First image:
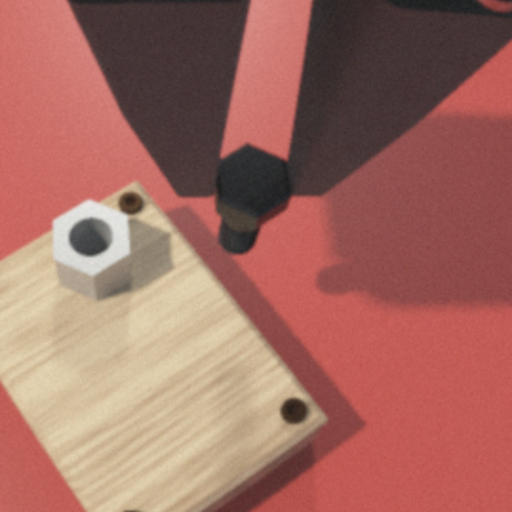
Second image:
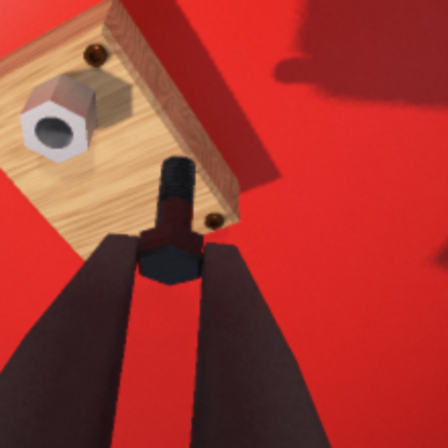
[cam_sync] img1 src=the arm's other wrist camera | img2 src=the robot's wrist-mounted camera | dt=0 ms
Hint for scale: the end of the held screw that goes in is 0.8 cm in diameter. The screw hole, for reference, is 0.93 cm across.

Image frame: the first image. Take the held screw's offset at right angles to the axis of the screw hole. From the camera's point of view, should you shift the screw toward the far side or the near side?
The far side

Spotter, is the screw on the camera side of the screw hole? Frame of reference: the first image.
Yes

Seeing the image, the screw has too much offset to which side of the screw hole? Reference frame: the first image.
The right

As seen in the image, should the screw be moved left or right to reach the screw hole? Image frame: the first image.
Left

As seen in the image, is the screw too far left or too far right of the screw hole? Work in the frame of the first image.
Too far right

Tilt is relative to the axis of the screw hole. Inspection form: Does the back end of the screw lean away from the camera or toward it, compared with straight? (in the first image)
The back end leans 7° toward the camera.
